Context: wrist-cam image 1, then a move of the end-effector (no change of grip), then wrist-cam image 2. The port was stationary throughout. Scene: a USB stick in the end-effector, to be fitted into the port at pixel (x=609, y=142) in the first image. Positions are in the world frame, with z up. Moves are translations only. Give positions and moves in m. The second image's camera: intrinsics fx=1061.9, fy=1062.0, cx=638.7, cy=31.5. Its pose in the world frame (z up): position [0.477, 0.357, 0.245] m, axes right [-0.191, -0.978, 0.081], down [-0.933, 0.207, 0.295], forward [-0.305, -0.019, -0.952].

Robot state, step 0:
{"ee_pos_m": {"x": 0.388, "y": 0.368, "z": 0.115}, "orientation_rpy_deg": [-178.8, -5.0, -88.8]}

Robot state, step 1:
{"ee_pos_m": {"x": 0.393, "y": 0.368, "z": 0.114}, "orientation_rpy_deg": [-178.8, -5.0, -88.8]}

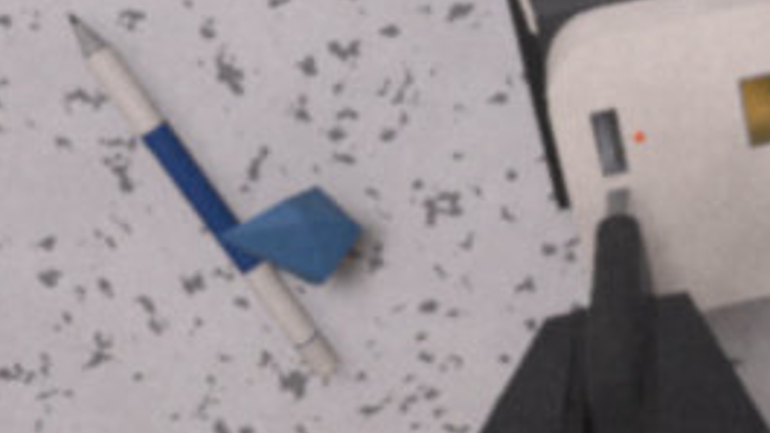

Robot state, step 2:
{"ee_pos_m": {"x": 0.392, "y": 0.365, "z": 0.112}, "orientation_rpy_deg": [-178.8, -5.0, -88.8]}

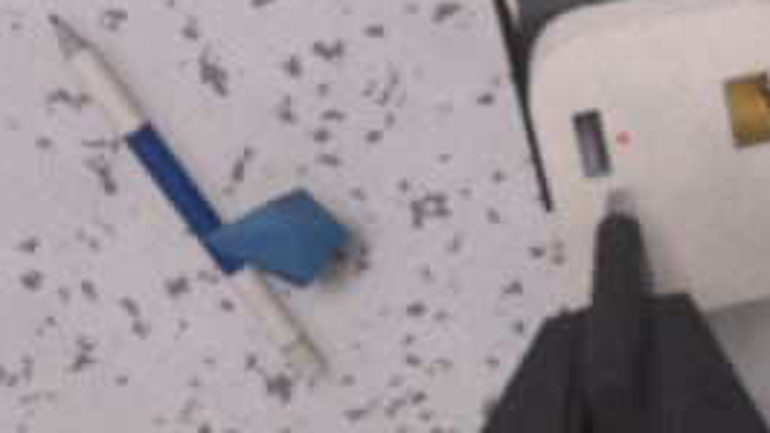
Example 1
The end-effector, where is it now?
{"x": 0.392, "y": 0.365, "z": 0.112}

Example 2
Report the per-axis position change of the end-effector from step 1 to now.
{"x": -0.001, "y": -0.003, "z": -0.002}
